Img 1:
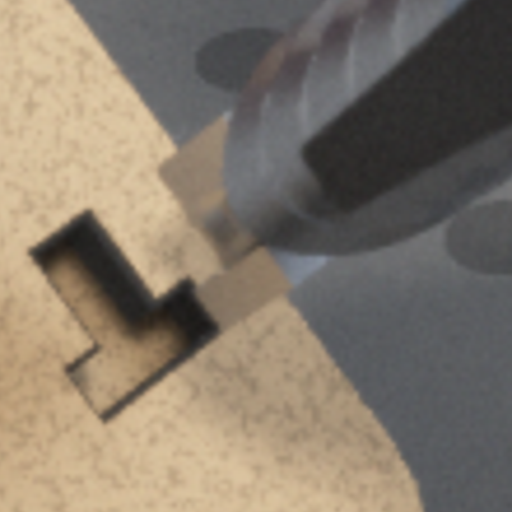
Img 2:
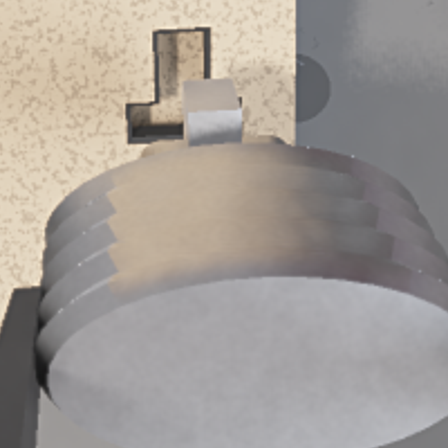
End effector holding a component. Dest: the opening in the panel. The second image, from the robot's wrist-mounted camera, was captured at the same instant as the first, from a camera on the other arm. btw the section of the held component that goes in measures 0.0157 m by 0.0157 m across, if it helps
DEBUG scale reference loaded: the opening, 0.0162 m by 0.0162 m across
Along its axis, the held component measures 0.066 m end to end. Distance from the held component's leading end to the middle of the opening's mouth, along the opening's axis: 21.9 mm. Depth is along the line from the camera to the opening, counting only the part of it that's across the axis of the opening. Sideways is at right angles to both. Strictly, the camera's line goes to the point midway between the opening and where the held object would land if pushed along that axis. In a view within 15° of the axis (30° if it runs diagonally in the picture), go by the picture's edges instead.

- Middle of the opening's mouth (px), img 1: (112, 302)
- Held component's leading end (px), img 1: (227, 221)
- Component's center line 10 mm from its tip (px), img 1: (277, 186)
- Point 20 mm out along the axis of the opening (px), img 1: (202, 238)
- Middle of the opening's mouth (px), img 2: (183, 86)
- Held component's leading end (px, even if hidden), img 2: (207, 132)
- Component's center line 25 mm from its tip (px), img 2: (223, 201)
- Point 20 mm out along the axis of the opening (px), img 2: (191, 128)
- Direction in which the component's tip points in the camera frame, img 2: [0.05, -0.41, 0.91]
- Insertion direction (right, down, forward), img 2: [0.05, -0.41, 0.91]
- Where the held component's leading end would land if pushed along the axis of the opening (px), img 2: (196, 86)
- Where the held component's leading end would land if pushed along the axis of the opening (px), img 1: (127, 293)
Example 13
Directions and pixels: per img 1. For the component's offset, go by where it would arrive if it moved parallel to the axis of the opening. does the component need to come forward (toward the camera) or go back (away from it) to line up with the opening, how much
forward, 2 mm
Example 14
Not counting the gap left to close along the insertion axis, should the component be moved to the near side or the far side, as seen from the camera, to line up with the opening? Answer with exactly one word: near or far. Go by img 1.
near
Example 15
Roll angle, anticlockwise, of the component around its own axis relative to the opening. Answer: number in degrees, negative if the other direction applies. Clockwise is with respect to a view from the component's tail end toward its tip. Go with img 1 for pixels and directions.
0
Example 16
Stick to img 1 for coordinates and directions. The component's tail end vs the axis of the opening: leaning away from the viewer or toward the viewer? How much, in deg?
0°
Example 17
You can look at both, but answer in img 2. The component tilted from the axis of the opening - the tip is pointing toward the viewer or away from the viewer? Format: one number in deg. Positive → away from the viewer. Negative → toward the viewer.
0
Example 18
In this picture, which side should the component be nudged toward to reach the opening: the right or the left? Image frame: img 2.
It should be nudged toward the left.
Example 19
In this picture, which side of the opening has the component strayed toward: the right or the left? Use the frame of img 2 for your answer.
It has strayed toward the right.
